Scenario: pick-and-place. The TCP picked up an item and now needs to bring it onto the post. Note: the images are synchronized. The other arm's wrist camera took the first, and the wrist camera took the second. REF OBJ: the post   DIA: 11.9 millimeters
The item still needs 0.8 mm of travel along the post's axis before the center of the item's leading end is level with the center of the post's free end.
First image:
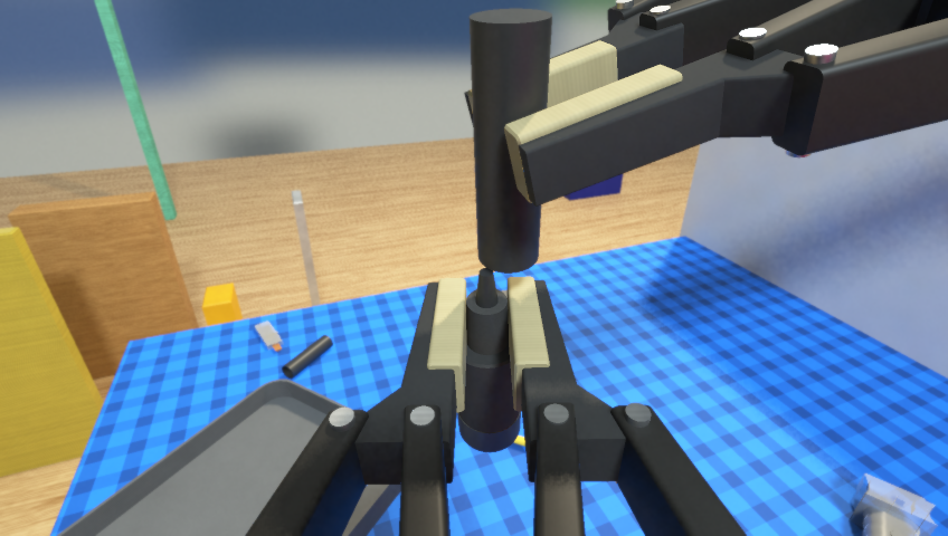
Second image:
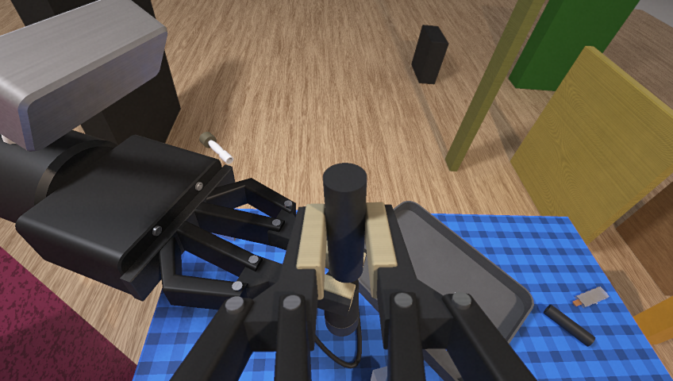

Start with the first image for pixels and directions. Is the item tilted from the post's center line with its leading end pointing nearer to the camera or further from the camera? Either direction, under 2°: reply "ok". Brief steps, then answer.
If it were straight, the item would be seen about 54° from end-on
It's seen about 54° from end-on
Its tail end leans 54 - 54 = 0°
So: ok
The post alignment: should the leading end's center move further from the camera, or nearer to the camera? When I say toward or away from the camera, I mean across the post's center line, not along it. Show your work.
The first image: leading end at [508, 255], post at [486, 272]
The second image: leading end at [346, 268], post at [338, 256]
Let g be the gap along the axis, d the offset away from the first image's camera, and s the offset to the right in the first image
s ≈ 5.5 mm
In the first image it looks 4.1 mm out along the axis: 0.78 g + 0.62 d - 0.02 s = 4.1
In the second image it looks 3.2 mm across the axis (right is positive): 0.92 d - 0.39 s = 3.2
Solving: g = 0.8 mm, d = 5.8 mm
So: Nearer
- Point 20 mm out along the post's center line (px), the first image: [484, 202]
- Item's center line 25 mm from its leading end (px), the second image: [345, 233]
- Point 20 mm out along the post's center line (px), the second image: [337, 229]
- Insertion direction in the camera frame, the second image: [0.03, 0.74, 0.67]
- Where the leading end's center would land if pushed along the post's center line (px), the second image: [346, 269]
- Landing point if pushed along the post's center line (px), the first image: [508, 258]
